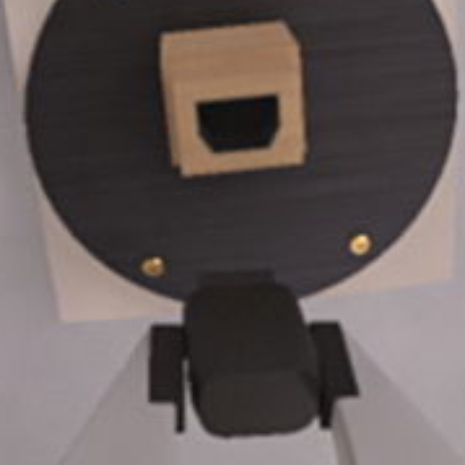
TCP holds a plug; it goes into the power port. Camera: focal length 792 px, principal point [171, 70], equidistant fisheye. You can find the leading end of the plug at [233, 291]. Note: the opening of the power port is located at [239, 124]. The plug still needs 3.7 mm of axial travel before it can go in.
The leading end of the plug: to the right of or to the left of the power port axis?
left
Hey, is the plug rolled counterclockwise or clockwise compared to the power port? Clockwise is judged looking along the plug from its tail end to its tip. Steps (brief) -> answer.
Across its tip, its midline runs from [196, 292] to [269, 289]
Matched to the power port, that would run from [196, 296] to [269, 286]
So it's rolled about 6° clockwise
So: clockwise
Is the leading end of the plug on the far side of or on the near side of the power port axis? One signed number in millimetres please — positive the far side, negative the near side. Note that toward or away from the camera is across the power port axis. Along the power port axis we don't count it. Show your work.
Tip at [233, 291], power port at [239, 124]
Gap along the axis ≈ 3.7 mm
Pushed straight in, it lands at [232, 281]
Its miss has a component of 153.3 px to the far side
Scale that way ≈ 4.76 px/mm
Offset = 153.3 / 4.76 = 32.2 mm
So: +32.2
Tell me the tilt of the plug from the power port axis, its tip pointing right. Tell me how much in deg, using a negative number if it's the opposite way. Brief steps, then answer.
Tip at [233, 291]
30 mm back along its center line: [256, 388]
If it were straight, that would be at [246, 387]
The difference has a component of 9.6 px right
At about 6.27 px/mm, that's 9.6 / 6.27 = 1.5 mm
Its tail end leans asin(1.5 / 30) = 3° that way, so its tip points left
So: -3
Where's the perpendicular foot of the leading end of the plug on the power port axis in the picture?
[240, 131]
